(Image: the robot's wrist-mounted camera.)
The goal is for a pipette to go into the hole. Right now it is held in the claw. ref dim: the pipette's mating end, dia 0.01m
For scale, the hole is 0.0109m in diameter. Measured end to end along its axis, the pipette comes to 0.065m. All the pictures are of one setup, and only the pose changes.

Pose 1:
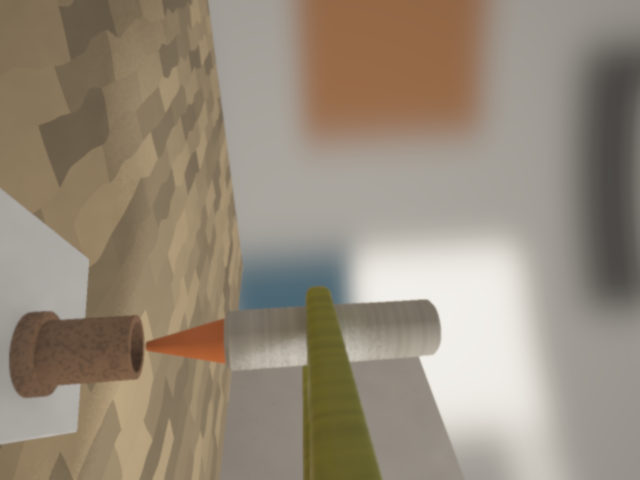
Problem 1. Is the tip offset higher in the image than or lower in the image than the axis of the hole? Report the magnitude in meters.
0.0000 m
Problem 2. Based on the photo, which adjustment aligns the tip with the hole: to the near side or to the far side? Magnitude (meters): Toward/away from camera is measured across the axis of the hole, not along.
0.0000 m
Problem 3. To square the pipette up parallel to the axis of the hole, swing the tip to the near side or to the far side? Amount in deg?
0°
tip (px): [146, 346]
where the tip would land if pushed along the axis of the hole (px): [137, 346]

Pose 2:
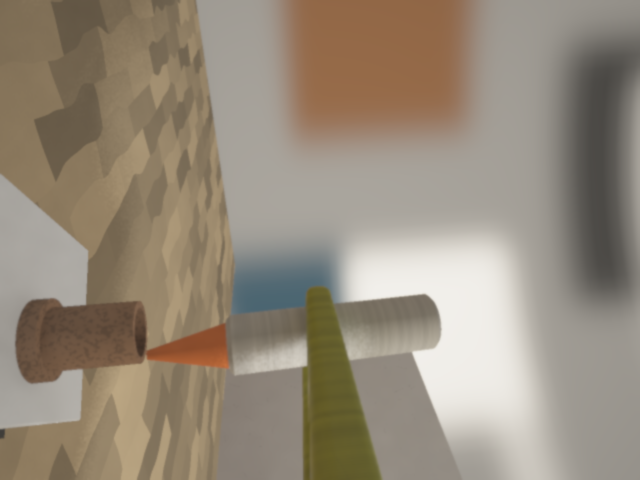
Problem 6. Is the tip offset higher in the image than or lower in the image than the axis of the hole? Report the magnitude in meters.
lower, 0.0051 m
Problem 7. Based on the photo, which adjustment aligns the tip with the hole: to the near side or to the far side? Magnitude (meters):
far side, 0.0027 m
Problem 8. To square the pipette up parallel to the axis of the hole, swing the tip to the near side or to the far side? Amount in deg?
far side, 1°
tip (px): [147, 355]
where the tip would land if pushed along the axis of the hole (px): [138, 356]

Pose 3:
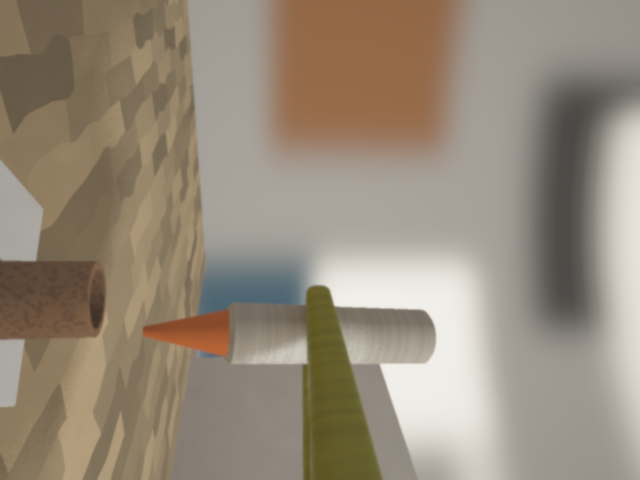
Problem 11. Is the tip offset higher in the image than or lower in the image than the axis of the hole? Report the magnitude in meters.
lower, 0.0063 m
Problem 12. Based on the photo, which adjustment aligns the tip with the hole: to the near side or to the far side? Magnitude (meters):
near side, 0.0115 m
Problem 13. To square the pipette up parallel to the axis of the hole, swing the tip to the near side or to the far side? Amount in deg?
far side, 5°
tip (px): [142, 331]
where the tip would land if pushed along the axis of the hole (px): [109, 332]

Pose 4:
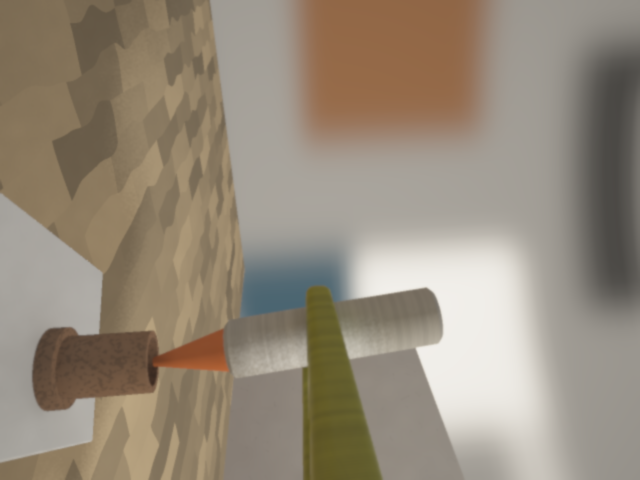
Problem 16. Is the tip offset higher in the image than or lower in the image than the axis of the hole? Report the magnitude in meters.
lower, 0.0001 m
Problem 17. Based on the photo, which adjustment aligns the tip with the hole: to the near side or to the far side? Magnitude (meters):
far side, 0.0002 m
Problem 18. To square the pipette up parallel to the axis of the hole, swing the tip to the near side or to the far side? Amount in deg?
near side, 7°
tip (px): [154, 361]
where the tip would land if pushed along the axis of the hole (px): [152, 362]

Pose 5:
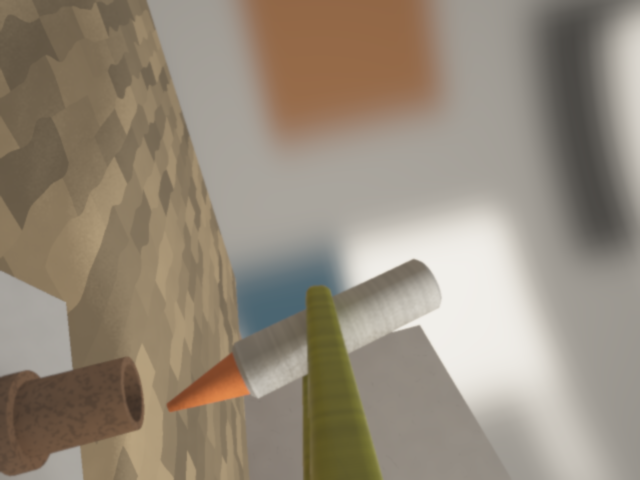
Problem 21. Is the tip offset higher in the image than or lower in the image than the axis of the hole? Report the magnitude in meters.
lower, 0.0047 m
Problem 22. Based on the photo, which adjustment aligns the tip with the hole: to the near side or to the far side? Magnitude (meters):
near side, 0.0131 m
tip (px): [168, 407]
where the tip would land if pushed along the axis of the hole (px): [154, 411]

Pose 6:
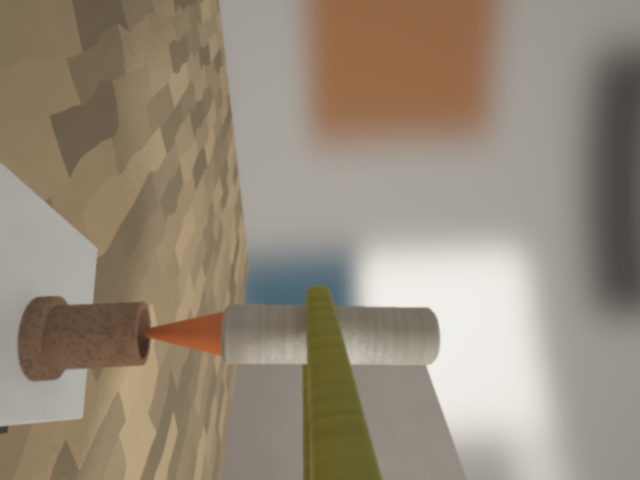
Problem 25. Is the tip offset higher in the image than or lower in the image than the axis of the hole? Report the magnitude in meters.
higher, 0.0001 m
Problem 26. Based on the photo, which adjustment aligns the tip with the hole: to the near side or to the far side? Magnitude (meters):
near side, 0.0015 m
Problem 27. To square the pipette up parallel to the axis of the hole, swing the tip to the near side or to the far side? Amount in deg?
near side, 2°
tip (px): [146, 332]
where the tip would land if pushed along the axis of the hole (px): [145, 332]

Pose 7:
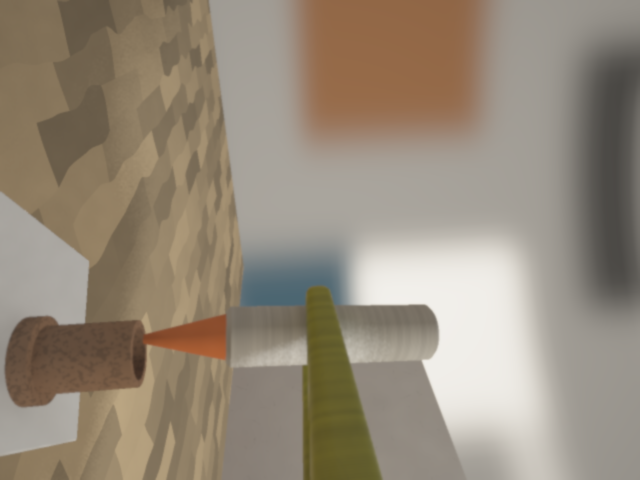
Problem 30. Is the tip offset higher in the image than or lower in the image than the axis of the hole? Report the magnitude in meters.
higher, 0.0029 m
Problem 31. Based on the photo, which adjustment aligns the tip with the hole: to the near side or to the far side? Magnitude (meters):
near side, 0.0013 m
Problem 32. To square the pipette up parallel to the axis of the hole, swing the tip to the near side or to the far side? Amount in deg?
far side, 5°
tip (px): [143, 339]
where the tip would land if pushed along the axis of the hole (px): [140, 339]

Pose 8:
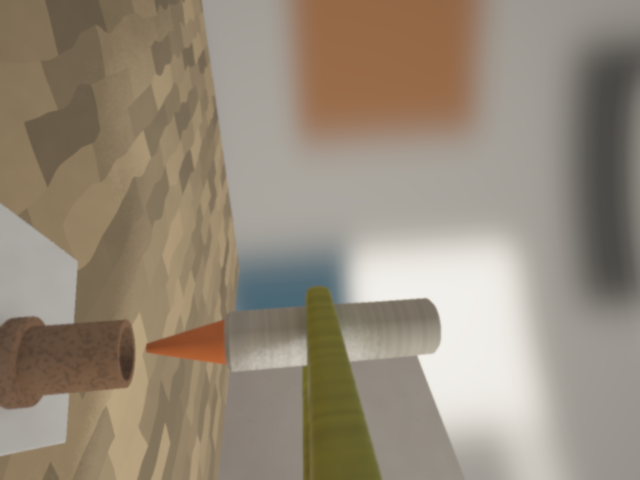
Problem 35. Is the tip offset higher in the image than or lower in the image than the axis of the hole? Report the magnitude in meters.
higher, 0.0007 m
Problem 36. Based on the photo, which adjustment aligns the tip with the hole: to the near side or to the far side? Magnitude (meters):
near side, 0.0054 m
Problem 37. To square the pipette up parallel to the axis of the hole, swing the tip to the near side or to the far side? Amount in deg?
0°
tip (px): [146, 348]
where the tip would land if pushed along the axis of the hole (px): [133, 349]
